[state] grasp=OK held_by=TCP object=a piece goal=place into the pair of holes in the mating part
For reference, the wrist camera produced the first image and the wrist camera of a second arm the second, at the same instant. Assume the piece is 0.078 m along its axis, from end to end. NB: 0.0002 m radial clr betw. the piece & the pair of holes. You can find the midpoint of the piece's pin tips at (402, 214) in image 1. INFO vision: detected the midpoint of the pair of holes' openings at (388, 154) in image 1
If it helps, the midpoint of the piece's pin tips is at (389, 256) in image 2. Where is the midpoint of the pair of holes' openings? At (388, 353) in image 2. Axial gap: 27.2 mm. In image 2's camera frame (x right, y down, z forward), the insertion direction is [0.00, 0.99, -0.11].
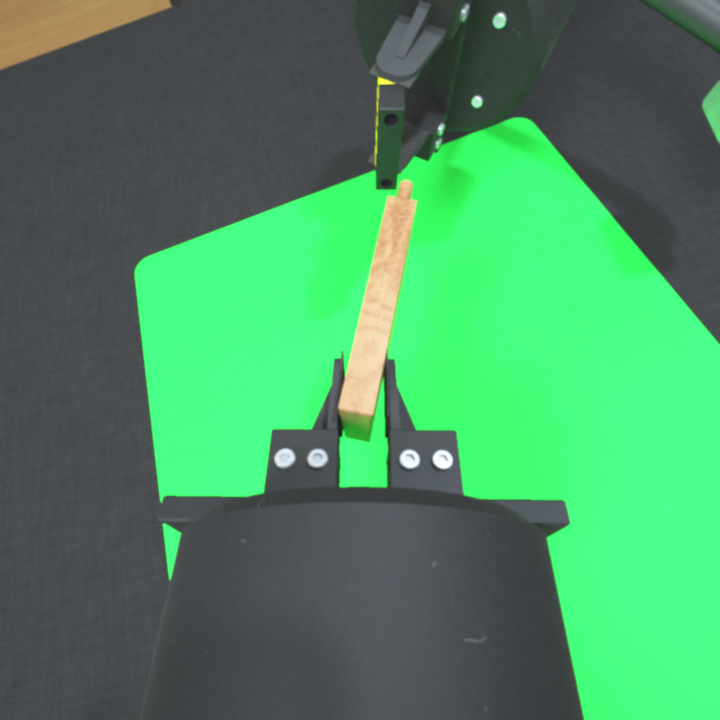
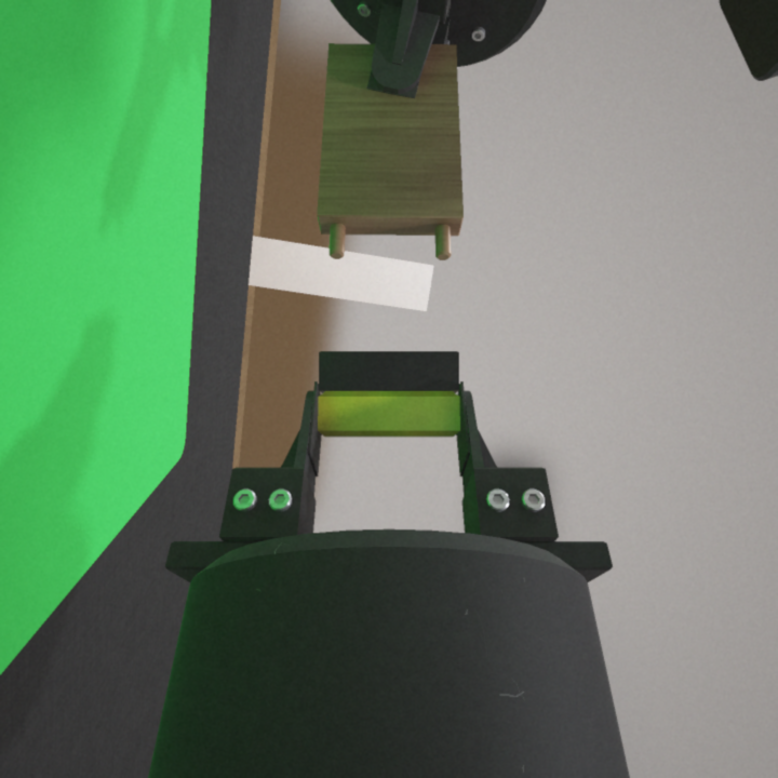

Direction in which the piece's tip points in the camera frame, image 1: [0.21, -0.92, 0.33]
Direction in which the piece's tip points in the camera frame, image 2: [-0.01, 0.95, -0.31]
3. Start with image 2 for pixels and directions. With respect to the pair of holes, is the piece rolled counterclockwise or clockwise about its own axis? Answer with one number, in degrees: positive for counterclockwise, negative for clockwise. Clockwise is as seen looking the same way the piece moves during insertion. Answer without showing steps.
0.0
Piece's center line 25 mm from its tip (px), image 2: (390, 185)
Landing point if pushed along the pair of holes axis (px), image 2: (389, 350)
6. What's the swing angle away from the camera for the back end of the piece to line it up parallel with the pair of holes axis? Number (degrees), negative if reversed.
-11.3
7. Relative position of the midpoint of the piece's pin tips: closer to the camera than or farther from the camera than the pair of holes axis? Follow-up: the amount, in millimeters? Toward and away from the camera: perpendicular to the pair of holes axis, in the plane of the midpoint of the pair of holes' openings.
4.6 mm closer
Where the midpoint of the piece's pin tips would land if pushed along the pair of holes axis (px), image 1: (401, 153)
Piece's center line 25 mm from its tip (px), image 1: (389, 275)
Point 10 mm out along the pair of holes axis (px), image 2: (388, 319)
